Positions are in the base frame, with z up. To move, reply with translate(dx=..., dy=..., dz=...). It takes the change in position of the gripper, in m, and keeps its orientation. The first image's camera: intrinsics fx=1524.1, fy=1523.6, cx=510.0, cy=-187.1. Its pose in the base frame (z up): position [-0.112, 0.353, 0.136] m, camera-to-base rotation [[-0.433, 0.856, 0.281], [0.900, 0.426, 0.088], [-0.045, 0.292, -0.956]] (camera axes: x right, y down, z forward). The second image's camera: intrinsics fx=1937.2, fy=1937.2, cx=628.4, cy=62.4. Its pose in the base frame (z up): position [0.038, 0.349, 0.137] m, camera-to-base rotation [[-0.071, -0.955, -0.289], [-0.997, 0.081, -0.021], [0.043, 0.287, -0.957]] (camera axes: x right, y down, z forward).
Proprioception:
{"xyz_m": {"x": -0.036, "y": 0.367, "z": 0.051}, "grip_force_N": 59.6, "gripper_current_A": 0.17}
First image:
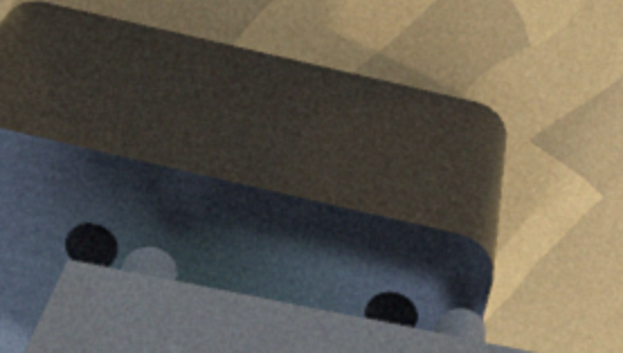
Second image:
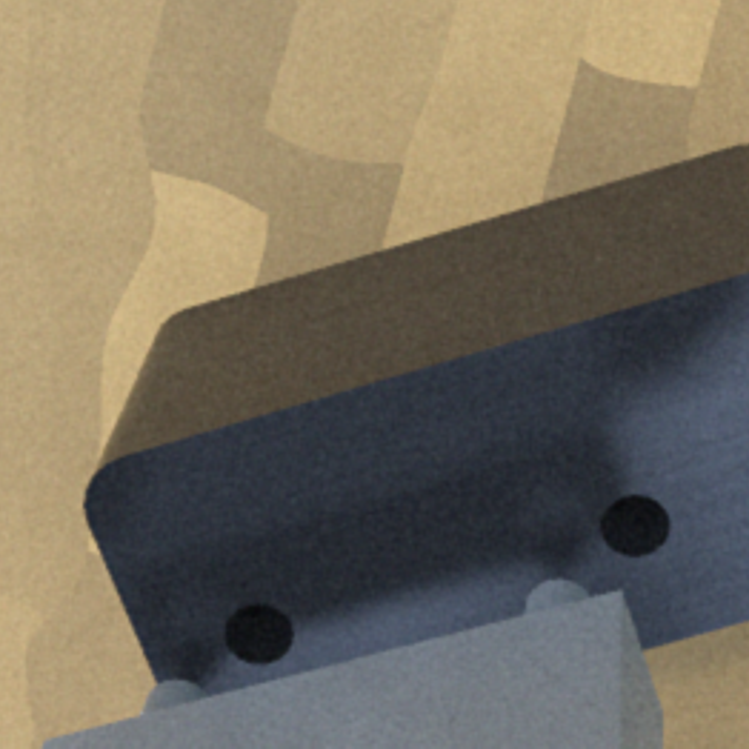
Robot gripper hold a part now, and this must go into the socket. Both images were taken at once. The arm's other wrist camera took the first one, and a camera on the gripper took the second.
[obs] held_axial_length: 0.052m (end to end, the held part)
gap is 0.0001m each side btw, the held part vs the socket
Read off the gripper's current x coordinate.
-0.036 m
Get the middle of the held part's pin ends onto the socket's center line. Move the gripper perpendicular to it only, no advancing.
translate(dx=0.003, dy=-0.005, dz=0.000)
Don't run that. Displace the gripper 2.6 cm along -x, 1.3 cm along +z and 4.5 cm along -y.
translate(dx=-0.026, dy=-0.045, dz=0.013)
